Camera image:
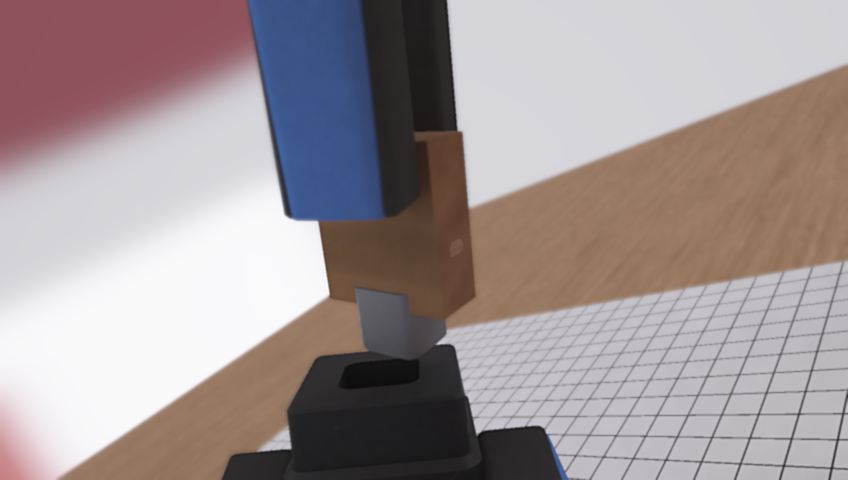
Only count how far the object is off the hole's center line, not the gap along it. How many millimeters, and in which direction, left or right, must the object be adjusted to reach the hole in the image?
4.4 mm, left
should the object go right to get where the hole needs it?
no
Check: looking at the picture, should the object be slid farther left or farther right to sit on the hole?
Farther left
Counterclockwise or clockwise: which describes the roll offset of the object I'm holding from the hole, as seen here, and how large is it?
Clockwise, 36°.
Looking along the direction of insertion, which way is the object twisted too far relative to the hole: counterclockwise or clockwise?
clockwise
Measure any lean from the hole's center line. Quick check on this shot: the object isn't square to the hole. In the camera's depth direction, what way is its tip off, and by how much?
Away from the camera, 10°
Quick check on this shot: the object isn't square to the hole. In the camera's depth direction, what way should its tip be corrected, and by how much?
Toward the camera, 10°
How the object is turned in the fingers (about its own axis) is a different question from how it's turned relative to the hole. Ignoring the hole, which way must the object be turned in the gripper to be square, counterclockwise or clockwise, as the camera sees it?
It must be turned counterclockwise in the gripper.
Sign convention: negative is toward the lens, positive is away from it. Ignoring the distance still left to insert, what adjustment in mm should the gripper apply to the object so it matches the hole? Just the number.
-3.4
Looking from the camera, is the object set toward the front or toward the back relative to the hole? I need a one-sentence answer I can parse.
It is set toward the back.
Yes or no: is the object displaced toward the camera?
No
